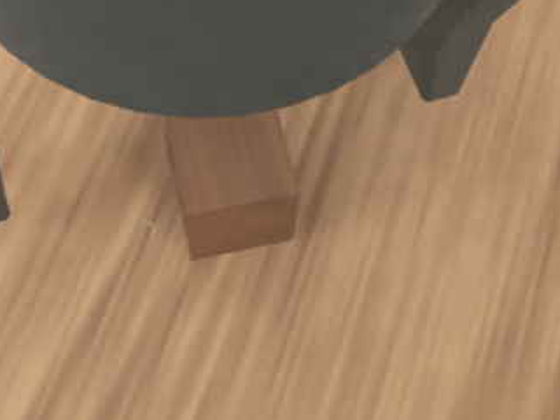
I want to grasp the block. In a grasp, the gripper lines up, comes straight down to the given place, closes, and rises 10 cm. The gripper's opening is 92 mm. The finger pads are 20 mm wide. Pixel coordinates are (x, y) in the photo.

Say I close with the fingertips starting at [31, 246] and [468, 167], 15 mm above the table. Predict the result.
It's held firmly, and lifts cleanly.
